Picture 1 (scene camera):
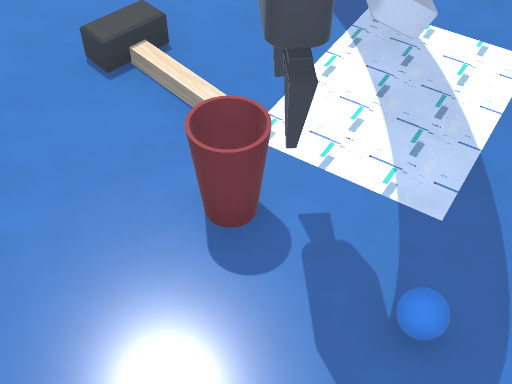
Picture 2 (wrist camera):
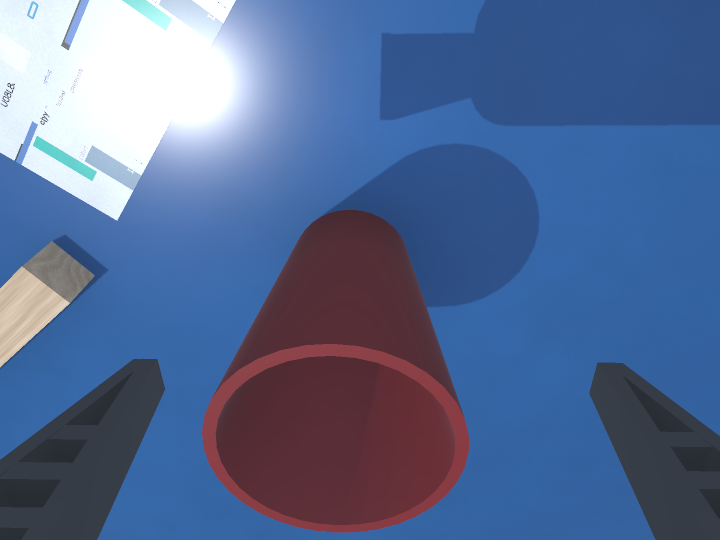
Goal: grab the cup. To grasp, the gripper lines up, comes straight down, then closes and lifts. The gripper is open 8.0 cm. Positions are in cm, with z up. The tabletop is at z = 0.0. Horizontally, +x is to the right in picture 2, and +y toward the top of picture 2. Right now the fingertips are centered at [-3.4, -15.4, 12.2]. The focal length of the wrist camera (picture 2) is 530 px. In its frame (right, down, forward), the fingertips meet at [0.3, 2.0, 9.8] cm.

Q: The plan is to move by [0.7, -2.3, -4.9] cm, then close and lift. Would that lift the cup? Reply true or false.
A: false

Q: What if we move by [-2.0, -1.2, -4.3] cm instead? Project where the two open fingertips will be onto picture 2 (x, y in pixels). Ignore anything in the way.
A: [152, 300] and [451, 301]

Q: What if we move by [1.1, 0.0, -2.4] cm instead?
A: [247, 303] and [604, 305]
